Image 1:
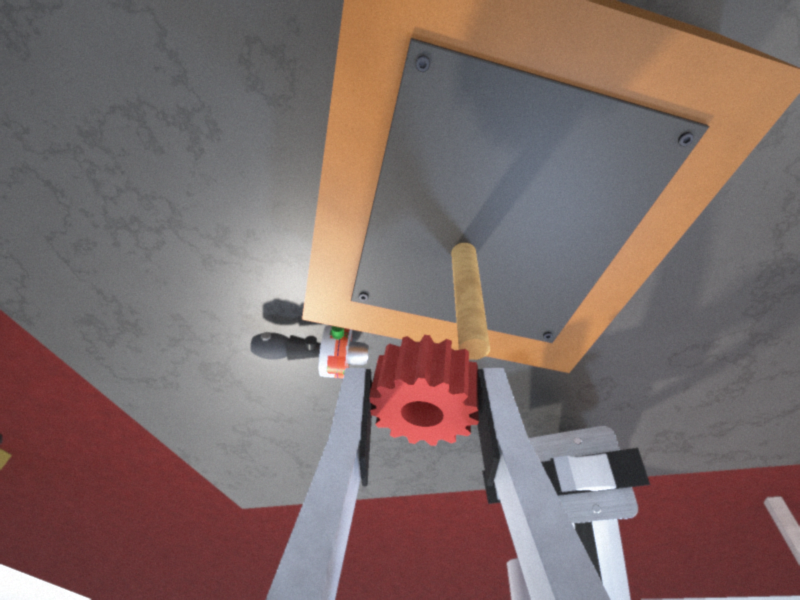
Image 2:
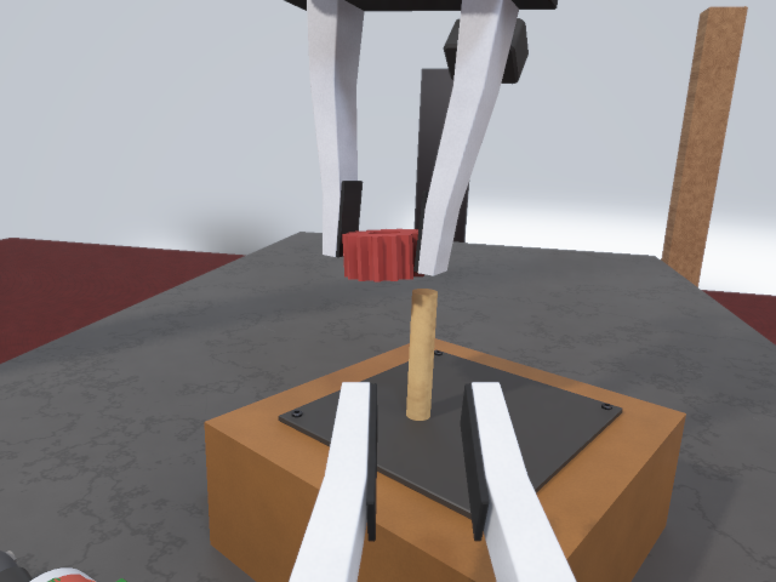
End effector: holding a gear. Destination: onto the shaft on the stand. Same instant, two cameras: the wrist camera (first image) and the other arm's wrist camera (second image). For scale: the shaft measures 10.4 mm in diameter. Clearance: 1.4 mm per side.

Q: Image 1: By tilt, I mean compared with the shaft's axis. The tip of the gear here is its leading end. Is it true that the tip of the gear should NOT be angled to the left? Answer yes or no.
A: no
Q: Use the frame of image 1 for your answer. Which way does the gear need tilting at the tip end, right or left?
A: Left
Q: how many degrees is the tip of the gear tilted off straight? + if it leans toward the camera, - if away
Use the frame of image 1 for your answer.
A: -2°
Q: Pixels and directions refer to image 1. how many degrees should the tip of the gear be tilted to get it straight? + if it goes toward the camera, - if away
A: +2°
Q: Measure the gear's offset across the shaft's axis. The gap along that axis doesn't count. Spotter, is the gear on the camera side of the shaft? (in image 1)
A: No
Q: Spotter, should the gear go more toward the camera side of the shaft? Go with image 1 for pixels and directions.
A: Yes
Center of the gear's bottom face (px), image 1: [427, 370]
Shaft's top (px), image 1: [474, 349]
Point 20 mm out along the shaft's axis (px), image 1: [479, 399]
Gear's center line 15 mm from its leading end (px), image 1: [422, 408]
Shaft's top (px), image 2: [424, 291]
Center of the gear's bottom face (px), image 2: [386, 274]
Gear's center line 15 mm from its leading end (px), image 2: [384, 237]
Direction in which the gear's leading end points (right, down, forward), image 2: [0.04, 0.98, 0.19]
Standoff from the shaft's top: 6 mm
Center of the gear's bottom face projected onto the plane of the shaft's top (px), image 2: [385, 288]
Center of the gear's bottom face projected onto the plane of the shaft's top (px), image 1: [427, 357]
